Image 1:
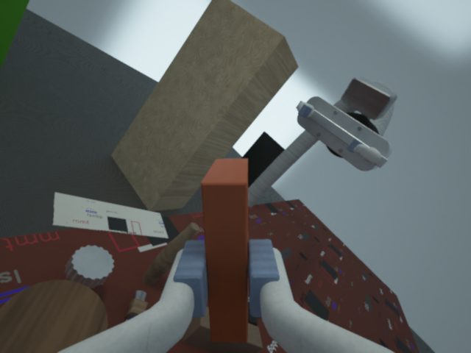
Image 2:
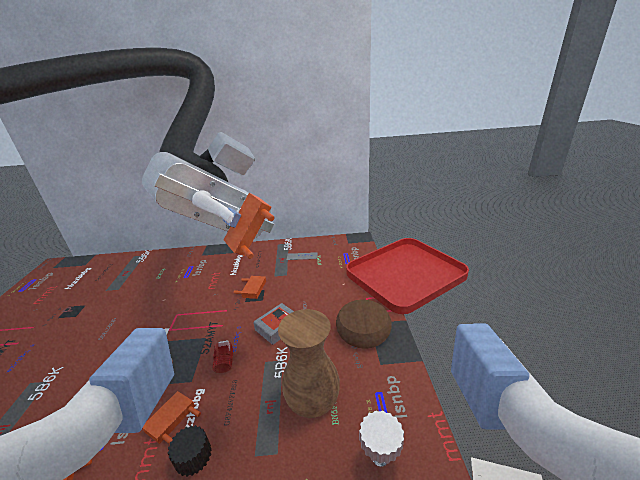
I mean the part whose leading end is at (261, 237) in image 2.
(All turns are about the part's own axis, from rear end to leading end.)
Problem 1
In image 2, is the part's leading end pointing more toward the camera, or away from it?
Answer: Toward
